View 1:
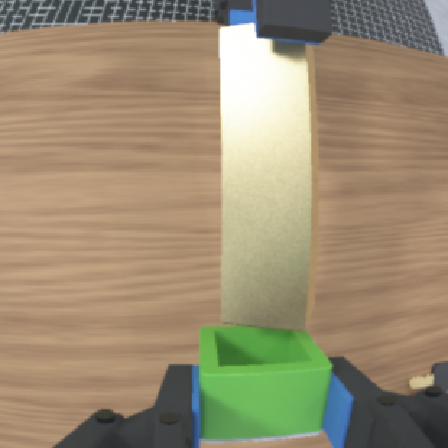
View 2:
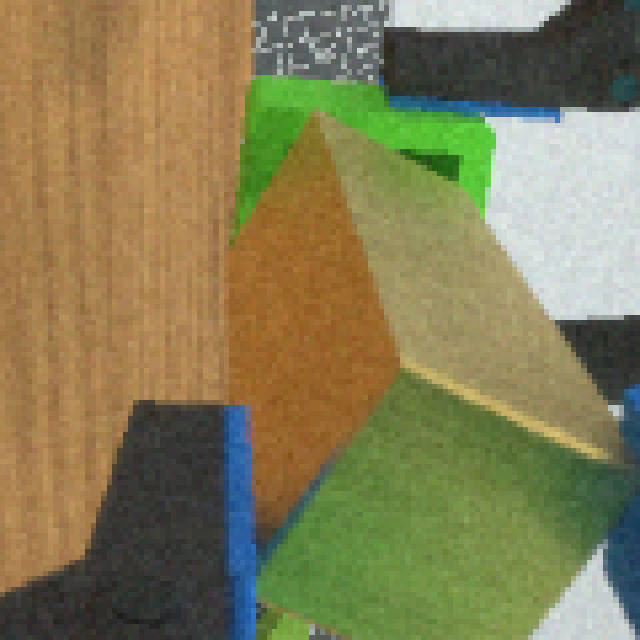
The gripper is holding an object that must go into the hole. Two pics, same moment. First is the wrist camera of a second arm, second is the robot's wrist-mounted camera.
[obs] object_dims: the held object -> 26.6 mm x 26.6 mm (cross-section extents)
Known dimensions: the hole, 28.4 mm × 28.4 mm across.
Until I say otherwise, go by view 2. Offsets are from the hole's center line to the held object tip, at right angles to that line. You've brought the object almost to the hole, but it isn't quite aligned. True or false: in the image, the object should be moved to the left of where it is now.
False
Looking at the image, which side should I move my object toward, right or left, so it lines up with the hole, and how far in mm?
Right, 1.9 mm
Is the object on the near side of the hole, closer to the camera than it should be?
Yes
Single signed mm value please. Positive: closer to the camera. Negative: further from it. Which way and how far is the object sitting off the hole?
5.8
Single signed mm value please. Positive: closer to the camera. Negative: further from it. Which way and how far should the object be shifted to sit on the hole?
-5.8
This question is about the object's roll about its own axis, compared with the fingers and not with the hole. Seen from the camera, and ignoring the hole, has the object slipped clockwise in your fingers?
Yes
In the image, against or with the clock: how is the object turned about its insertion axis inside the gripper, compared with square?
with the clock
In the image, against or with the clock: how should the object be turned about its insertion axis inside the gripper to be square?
against the clock
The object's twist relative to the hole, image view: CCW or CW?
CW
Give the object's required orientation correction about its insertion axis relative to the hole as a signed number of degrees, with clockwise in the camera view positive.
-24°
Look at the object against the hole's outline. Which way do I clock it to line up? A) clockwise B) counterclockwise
B
